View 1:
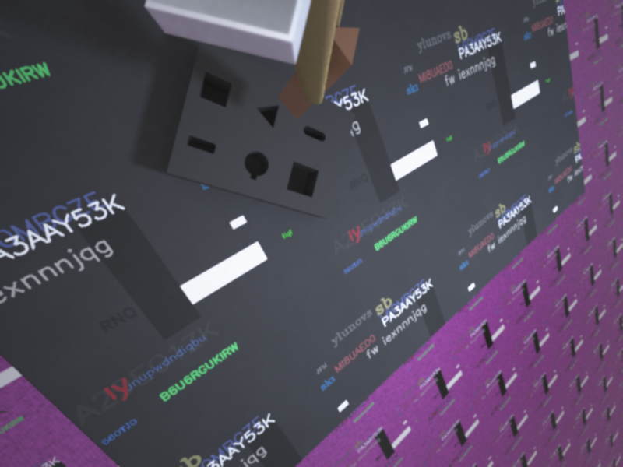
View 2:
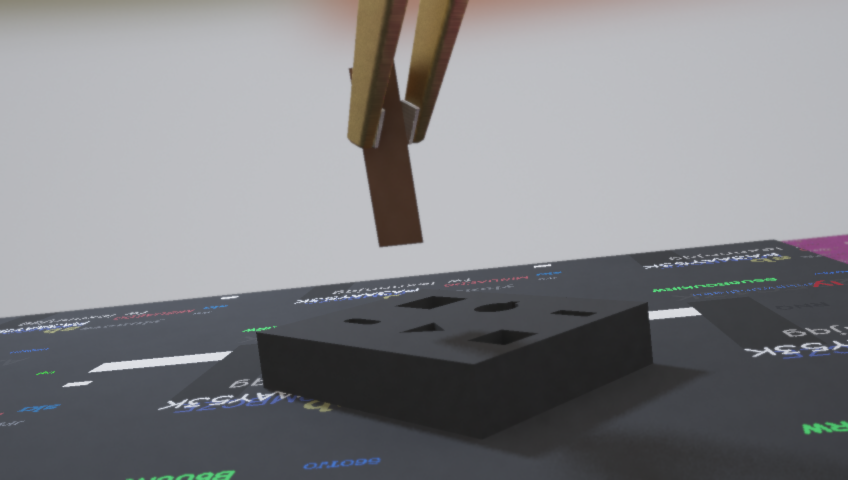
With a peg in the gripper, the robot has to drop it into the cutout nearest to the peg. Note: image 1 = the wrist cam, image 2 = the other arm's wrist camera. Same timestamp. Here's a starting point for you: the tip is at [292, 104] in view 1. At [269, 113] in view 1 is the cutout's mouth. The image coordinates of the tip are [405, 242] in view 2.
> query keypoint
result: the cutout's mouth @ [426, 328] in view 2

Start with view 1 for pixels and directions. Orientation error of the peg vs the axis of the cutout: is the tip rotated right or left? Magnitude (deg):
0°
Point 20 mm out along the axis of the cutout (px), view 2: [420, 279]
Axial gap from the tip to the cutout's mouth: 35 mm

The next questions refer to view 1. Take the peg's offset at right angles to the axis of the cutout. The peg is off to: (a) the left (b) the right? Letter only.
b

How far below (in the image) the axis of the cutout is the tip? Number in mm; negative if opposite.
+2

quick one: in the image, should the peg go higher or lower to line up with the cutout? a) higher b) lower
a
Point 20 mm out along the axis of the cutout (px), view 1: [277, 105]
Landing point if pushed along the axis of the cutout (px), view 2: [415, 327]
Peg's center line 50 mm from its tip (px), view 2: [384, 117]
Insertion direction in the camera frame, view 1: [-0.44, -0.11, 0.89]
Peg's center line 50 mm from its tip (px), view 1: [325, 65]

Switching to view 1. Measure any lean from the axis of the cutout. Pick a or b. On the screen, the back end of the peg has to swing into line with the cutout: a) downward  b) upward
a
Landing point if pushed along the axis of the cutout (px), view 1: [277, 117]

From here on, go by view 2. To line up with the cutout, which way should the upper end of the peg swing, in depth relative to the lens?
Away from the lens

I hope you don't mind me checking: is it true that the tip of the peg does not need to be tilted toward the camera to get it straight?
No
